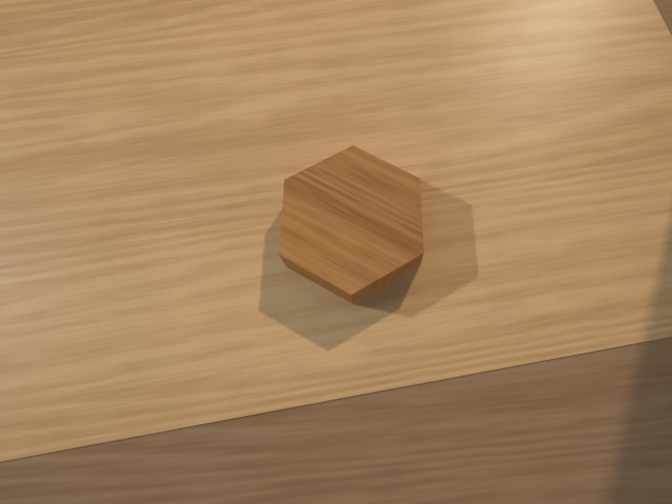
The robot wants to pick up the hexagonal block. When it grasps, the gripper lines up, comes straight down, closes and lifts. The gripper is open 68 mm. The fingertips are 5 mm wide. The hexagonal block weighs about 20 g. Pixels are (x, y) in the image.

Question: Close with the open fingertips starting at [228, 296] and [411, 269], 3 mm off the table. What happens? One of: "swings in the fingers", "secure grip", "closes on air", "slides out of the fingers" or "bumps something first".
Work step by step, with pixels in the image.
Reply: Way in: a finger hits the hexagonal block at [419, 252].
Answer: bumps something first
